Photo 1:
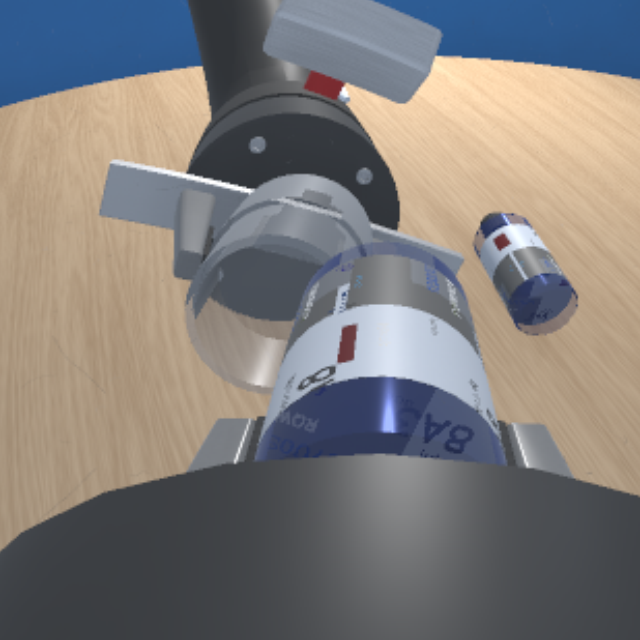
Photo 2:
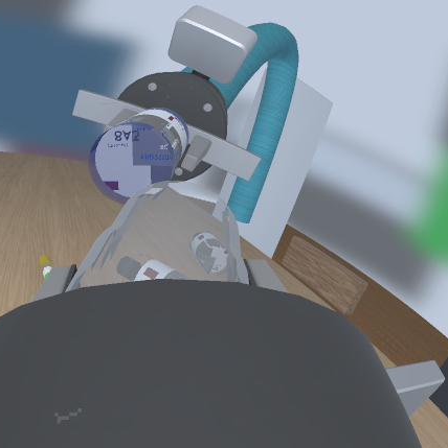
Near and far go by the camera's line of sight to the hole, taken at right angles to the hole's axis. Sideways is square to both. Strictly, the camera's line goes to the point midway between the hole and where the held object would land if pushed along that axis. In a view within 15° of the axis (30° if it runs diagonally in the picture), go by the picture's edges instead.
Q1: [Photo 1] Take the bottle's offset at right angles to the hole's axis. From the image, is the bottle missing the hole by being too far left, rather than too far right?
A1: No
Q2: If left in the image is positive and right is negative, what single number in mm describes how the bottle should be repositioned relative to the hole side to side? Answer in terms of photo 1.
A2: +22.4 mm
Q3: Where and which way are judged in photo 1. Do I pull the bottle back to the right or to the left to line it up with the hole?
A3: left
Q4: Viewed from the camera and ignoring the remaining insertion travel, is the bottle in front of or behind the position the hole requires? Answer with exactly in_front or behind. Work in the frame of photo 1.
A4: in_front
